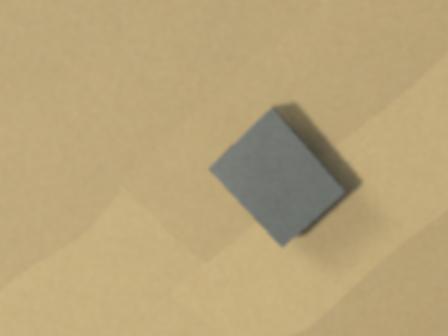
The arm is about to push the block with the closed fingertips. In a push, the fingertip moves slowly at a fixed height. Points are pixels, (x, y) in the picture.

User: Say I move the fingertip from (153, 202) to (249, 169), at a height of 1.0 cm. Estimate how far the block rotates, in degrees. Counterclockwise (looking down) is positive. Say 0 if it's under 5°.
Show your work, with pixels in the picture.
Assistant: In the picture, it goes mostly right.
The center of mass is at (277, 177).
The push's line passes above the center of mass.
Pushing right, above the center of mass, turns it clockwise.
Answer: -41
